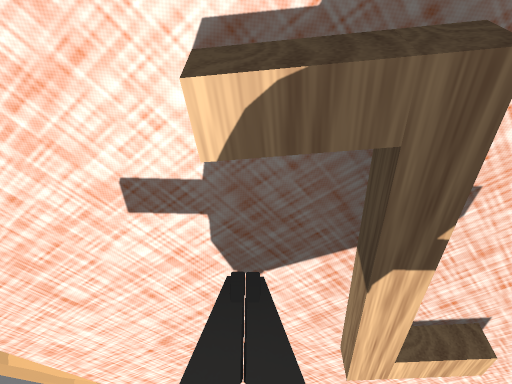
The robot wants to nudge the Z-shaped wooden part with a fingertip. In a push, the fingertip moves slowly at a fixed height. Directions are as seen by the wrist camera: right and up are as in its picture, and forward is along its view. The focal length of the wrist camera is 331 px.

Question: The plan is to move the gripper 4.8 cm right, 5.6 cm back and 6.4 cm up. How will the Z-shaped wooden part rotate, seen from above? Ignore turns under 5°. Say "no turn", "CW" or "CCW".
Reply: CW

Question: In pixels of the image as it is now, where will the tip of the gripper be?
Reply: (502, 14)

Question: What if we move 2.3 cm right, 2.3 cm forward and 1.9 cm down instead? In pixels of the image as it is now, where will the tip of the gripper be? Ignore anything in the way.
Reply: (302, 315)
